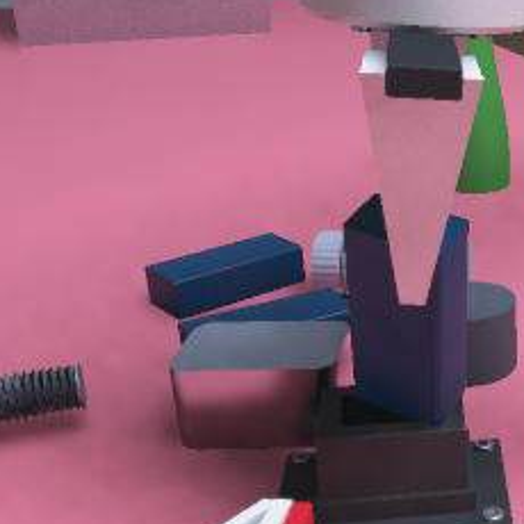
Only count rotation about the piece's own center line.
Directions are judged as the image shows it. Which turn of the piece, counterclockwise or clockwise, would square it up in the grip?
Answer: counterclockwise

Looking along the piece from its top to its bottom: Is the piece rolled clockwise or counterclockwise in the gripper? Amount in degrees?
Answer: clockwise, 28.9 degrees

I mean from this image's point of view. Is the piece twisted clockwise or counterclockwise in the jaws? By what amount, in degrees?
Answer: clockwise, 28.9 degrees

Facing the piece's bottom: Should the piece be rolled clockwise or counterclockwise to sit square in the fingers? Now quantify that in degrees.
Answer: clockwise, 28.9 degrees
